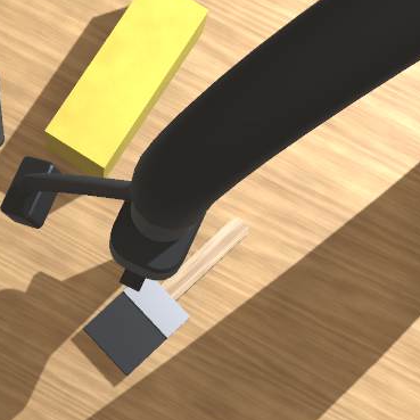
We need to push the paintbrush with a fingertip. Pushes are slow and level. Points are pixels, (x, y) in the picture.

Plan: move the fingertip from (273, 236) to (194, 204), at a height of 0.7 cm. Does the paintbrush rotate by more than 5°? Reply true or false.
true
